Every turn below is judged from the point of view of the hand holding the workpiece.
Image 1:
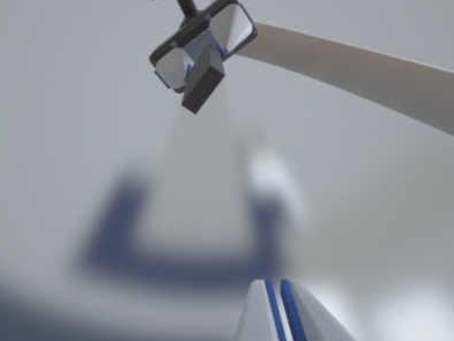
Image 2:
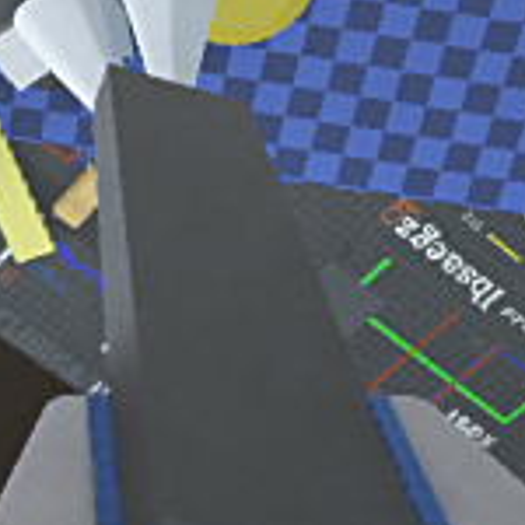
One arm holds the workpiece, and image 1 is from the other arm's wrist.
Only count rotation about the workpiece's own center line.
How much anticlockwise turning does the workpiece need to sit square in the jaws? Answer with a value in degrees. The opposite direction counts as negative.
16.7
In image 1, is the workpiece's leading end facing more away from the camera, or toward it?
toward
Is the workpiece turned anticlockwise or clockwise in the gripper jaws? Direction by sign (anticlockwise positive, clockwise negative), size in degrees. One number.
-16.7
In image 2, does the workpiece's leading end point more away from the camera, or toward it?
away
